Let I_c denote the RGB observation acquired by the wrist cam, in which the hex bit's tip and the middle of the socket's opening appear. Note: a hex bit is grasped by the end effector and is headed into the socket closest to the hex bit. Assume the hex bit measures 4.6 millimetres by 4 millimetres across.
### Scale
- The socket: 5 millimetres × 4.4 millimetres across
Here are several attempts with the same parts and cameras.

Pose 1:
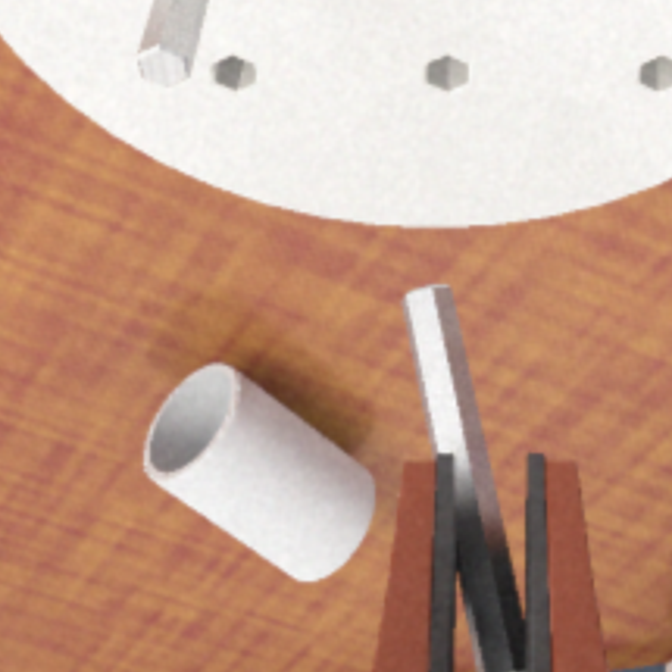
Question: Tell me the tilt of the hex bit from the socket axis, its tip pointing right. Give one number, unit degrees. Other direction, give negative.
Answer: -14
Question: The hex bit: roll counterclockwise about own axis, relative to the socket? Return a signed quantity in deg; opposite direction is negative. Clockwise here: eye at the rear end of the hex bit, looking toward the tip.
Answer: -10
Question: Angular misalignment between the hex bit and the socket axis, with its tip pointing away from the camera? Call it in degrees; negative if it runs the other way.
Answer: -28

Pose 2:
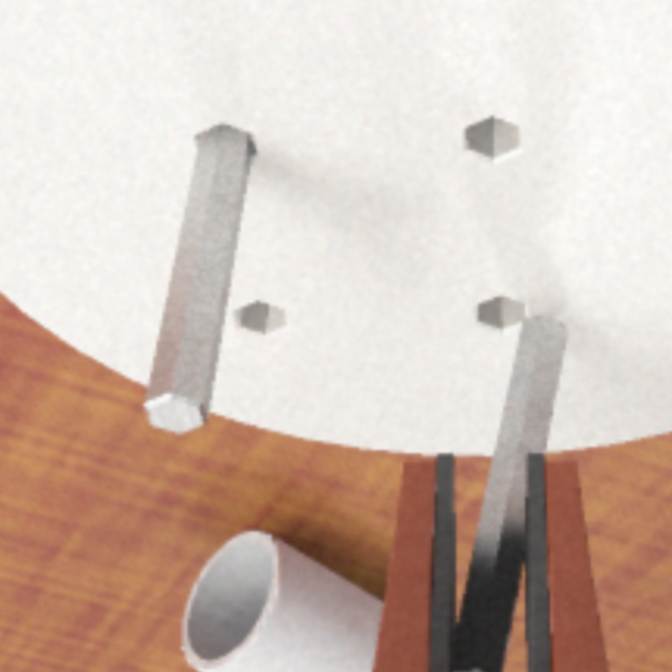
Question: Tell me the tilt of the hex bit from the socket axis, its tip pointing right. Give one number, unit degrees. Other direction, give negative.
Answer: +12
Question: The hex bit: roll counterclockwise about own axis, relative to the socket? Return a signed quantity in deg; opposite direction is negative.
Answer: -2
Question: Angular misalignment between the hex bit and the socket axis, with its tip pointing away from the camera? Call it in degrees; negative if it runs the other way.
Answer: -6
